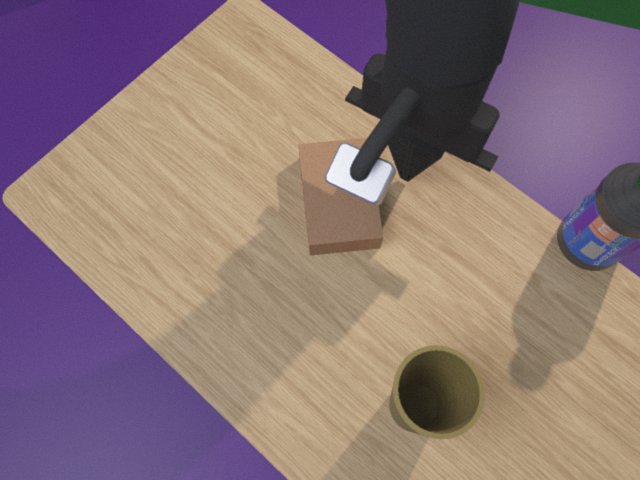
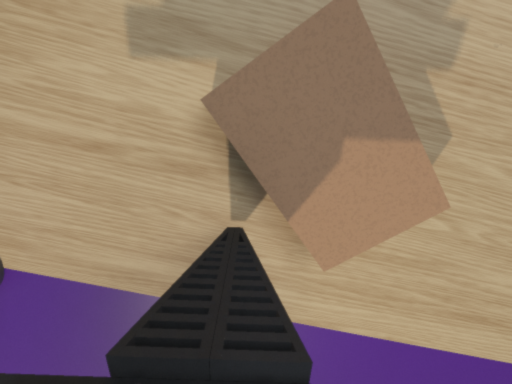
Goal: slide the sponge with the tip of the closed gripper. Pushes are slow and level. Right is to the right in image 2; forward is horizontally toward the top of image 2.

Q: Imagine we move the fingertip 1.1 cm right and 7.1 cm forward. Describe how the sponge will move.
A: It slides, and turns clockwise by about 25° (seen from above).
